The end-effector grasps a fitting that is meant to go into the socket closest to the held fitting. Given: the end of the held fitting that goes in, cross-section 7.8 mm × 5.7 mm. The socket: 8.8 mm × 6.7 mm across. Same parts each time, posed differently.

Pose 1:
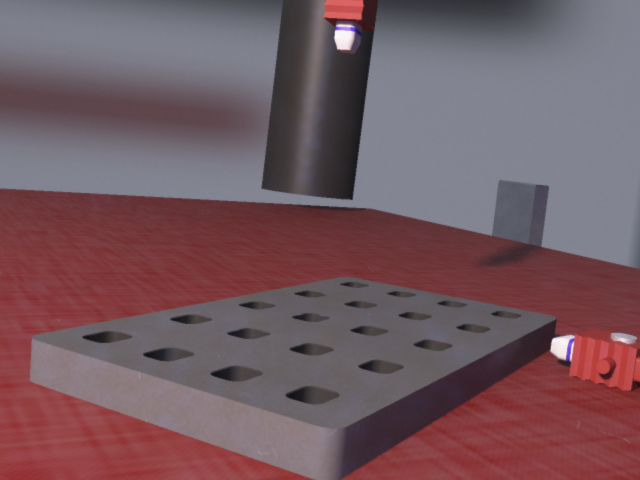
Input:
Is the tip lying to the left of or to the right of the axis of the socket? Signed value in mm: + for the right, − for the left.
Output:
3.2

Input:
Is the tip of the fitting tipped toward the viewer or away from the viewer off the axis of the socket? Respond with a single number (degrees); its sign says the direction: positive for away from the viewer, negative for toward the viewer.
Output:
-3.2

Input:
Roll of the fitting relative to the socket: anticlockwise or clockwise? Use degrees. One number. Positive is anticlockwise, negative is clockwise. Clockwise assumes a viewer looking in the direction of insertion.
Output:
12.5

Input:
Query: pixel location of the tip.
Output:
(346, 51)

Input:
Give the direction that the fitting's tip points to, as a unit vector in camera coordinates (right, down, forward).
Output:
[-0.12, 0.99, 0.06]

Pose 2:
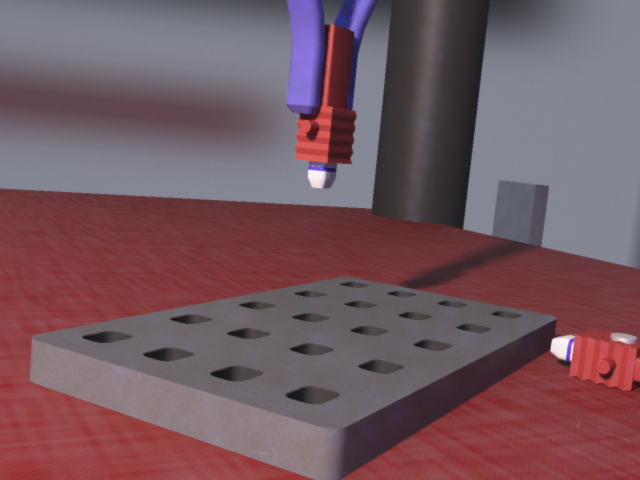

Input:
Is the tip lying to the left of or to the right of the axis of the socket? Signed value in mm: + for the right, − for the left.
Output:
0.0

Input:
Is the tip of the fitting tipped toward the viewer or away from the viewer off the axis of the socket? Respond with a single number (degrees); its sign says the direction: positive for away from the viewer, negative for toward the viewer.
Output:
0.0

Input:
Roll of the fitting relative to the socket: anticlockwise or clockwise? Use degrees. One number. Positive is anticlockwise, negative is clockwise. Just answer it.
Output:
0.0

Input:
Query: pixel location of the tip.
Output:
(320, 187)

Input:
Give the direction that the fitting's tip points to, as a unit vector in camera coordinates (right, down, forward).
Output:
[-0.10, 0.99, 0.12]

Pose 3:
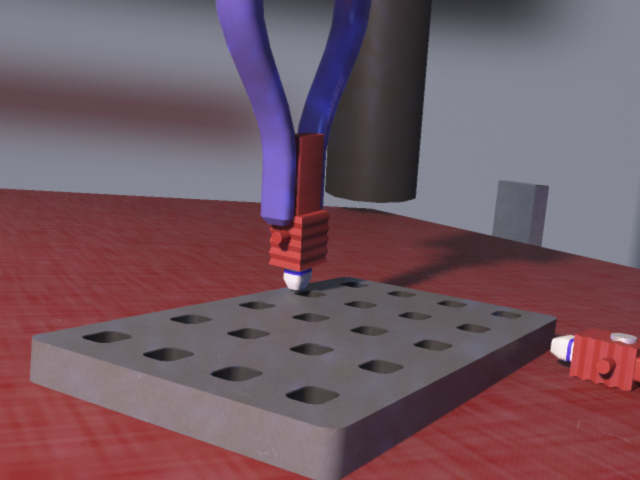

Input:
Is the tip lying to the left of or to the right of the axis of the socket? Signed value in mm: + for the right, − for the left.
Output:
-3.9

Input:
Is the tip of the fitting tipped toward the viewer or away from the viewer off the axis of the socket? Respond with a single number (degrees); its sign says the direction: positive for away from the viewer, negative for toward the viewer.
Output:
6.6

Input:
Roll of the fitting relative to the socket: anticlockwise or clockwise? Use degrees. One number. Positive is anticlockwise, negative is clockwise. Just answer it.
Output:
-2.4

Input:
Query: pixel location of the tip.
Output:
(297, 287)

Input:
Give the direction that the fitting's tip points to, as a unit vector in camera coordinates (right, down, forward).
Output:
[-0.05, 0.97, 0.23]
